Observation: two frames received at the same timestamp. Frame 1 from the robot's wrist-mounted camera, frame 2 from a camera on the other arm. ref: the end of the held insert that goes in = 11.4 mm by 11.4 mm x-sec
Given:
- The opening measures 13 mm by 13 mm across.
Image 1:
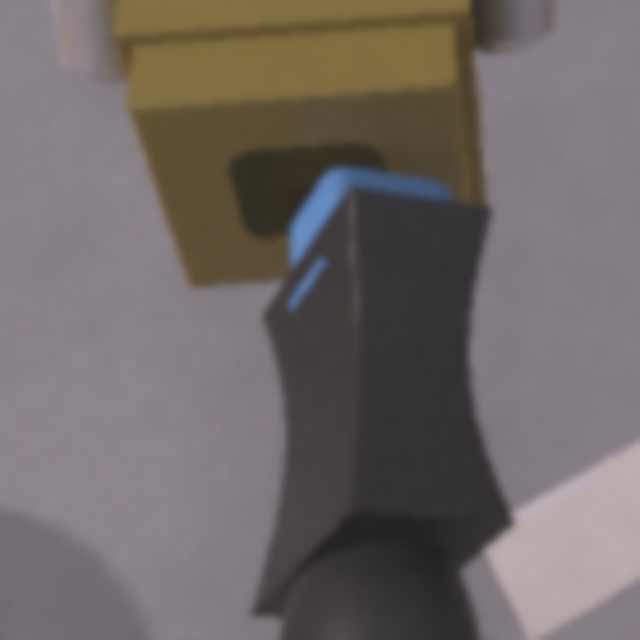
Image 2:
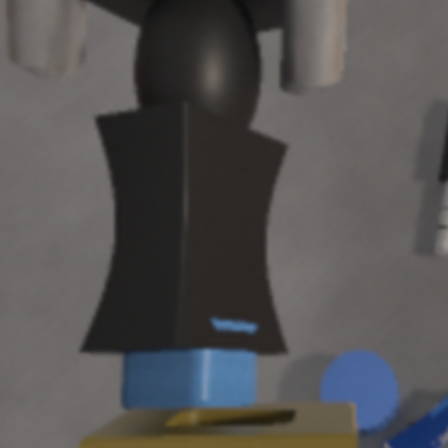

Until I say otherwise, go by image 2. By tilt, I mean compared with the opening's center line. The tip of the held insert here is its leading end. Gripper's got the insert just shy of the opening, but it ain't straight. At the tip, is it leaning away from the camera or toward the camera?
Toward
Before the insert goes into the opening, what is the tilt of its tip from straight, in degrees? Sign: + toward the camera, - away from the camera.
+7°
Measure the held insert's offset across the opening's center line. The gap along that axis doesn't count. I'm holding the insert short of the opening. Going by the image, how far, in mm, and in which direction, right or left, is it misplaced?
4.7 mm, left
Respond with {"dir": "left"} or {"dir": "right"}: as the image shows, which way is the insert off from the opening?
{"dir": "left"}
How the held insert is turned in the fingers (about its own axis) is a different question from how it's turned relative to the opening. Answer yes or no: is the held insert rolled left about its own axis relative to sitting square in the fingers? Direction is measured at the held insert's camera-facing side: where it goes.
yes
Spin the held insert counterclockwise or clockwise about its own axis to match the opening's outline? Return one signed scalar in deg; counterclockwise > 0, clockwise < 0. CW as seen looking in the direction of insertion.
26
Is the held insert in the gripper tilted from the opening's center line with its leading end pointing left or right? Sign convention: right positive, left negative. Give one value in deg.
0
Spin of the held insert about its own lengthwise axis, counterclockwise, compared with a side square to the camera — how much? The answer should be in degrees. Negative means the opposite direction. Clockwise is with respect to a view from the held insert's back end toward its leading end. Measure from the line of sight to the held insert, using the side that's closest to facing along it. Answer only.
-34
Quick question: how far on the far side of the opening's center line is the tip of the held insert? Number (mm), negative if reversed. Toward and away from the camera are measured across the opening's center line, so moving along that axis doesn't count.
1.8
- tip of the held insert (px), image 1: (371, 206)
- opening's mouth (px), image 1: (312, 193)
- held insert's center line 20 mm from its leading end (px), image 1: (375, 433)
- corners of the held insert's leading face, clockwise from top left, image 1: (331, 164), (454, 184), (408, 244), (290, 228)
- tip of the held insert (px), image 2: (189, 407)
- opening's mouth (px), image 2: (233, 417)
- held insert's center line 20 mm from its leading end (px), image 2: (194, 220)
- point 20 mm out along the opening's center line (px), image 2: (236, 225)
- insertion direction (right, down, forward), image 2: [0.01, 0.97, -0.22]
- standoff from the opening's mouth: 0.9 mm
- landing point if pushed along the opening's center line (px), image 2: (188, 416)
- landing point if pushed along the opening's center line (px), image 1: (371, 197)
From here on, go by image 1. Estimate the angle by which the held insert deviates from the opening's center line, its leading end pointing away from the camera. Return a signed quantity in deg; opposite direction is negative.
-6
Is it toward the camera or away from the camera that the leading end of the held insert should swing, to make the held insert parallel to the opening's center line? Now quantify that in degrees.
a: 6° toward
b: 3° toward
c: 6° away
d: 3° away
c
